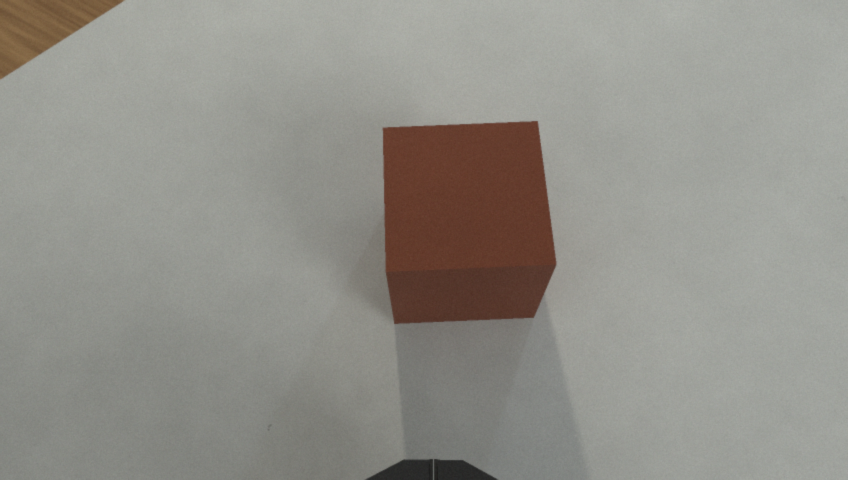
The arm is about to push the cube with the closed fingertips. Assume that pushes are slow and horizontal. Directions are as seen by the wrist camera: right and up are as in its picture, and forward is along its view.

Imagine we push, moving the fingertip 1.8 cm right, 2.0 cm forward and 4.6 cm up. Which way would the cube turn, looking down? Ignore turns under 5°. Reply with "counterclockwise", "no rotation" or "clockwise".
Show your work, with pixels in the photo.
The push goes from [433, 473] to [502, 273].
In the photo, it goes mostly up.
The center of mass is at [462, 227].
The push's line passes right of the center of mass.
Pushing up, right of the center of mass, turns it counterclockwise.
Answer: counterclockwise

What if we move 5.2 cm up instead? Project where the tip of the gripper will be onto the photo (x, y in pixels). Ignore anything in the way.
[433, 250]
